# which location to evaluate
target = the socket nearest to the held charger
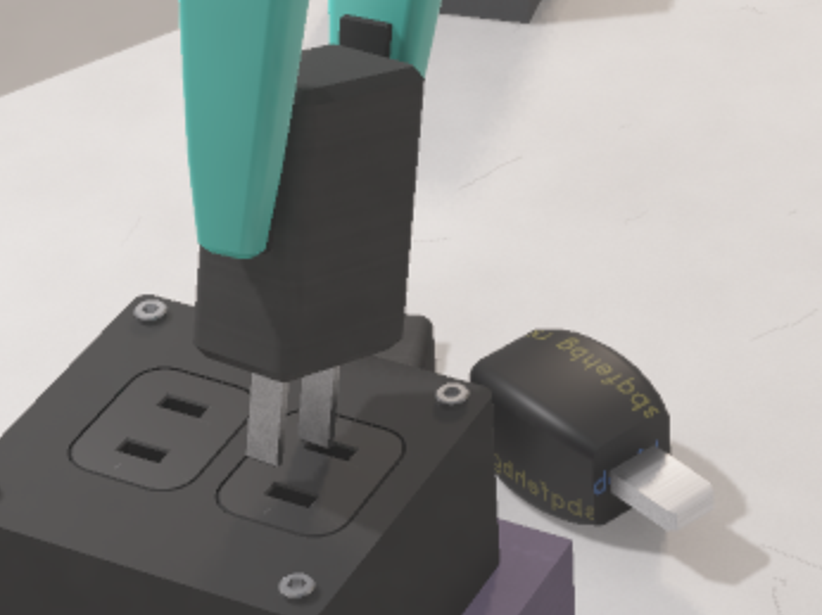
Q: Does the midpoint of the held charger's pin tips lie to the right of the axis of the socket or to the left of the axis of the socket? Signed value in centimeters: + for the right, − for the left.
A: -0.32
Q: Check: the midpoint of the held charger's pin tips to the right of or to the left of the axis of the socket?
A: Left
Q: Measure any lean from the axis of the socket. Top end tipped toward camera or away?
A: away
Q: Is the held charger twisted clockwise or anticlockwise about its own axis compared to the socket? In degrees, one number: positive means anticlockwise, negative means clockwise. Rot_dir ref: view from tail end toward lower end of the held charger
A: -11
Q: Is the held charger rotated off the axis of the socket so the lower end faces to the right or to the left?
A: Left
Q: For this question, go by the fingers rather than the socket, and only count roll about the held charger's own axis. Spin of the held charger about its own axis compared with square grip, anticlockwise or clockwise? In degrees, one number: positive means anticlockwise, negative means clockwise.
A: -11
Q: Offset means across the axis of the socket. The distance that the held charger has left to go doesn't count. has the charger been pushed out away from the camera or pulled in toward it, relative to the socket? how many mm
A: pushed out away from the camera, 1.9 mm
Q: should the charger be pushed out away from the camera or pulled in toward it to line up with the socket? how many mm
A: pulled in toward the camera, 1.9 mm
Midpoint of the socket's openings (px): (311, 471)
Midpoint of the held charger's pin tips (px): (289, 452)
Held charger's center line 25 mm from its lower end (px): (301, 303)
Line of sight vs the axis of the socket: 51 degrees
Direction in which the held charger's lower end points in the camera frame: [-0.09, 0.97, 0.22]
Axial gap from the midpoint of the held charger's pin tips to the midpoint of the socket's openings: 0.26 cm
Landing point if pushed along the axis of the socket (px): (291, 465)
